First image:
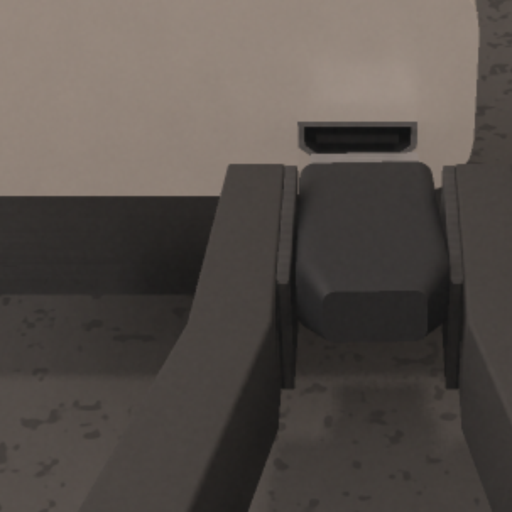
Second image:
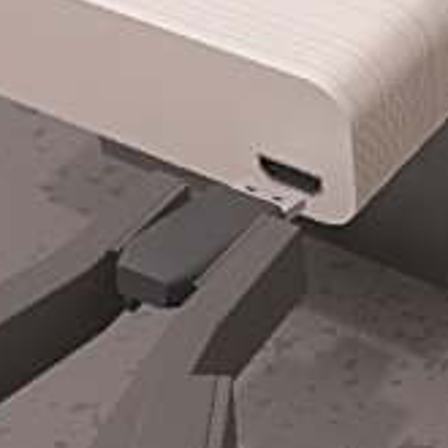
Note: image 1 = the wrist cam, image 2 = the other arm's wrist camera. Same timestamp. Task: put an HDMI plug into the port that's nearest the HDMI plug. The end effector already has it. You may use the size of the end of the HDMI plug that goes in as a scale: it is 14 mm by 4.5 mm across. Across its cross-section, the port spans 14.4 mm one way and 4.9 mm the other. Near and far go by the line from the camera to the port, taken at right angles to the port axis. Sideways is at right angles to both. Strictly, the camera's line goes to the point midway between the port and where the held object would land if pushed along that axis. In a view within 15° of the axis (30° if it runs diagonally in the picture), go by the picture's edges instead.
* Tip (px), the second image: (276, 195)
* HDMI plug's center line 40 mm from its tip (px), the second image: (152, 279)
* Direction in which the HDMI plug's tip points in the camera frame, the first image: [-0.03, -0.40, 0.91]
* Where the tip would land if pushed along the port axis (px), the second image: (294, 177)
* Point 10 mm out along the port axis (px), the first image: (357, 184)
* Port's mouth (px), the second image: (290, 176)
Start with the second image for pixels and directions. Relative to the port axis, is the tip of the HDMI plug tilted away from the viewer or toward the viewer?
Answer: Away
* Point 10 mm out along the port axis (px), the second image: (261, 205)
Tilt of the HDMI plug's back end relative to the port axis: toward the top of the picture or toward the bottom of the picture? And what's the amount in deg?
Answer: Up, 7°
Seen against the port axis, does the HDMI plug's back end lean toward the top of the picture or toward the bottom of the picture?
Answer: Up
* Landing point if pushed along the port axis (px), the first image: (364, 141)
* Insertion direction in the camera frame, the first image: [0.00, -0.61, 0.79]
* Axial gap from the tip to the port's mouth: 6.3 mm
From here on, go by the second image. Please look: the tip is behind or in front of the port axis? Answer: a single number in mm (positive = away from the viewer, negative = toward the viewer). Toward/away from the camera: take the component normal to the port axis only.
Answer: -0.6
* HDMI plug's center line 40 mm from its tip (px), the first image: (374, 302)
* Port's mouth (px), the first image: (357, 141)
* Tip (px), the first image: (364, 168)
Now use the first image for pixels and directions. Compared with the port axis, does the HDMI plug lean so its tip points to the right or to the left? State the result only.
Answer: Left
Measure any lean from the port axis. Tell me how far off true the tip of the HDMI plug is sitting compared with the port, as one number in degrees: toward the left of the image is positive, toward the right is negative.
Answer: 2°
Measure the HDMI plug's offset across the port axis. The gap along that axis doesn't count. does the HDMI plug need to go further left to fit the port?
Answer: yes
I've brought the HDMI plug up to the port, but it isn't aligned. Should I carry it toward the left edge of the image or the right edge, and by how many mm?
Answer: The left edge, 0.9 mm
